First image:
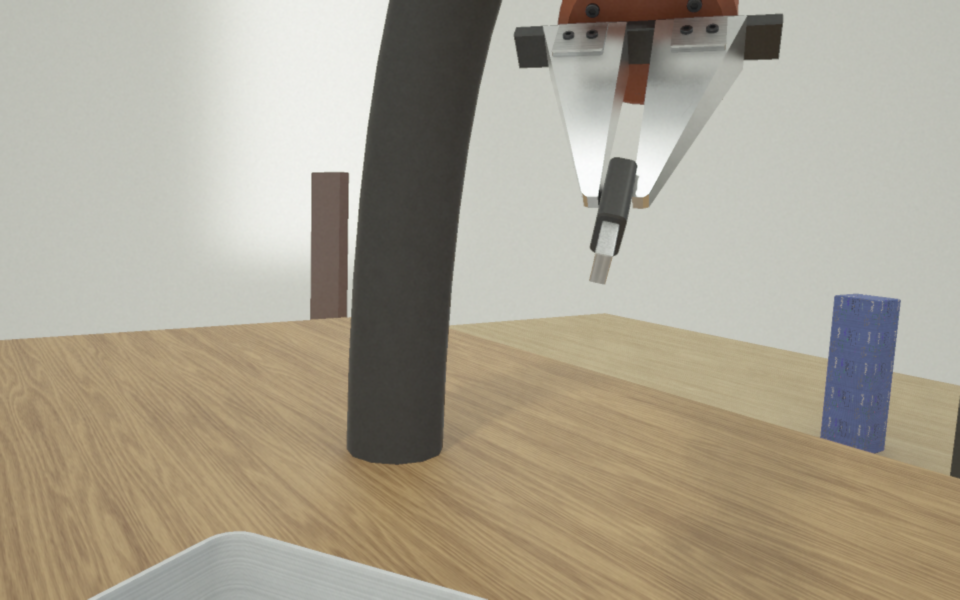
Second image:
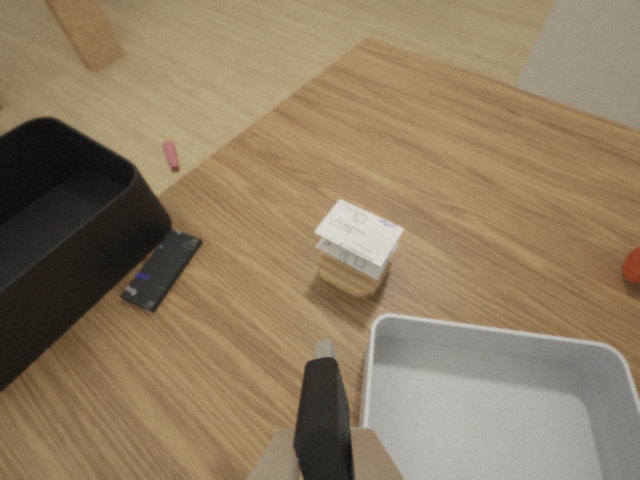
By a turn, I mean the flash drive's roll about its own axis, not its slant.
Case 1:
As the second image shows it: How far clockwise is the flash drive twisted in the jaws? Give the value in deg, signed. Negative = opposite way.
-14

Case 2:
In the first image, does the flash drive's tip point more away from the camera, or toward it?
toward

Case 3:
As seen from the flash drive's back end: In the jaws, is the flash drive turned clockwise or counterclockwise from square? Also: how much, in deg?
counterclockwise, 14 deg

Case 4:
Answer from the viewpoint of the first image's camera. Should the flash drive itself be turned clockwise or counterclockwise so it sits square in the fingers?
counterclockwise

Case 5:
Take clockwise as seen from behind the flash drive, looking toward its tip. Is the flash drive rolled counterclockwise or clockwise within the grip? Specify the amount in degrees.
counterclockwise, 14 deg

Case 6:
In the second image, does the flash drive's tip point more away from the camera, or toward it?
away
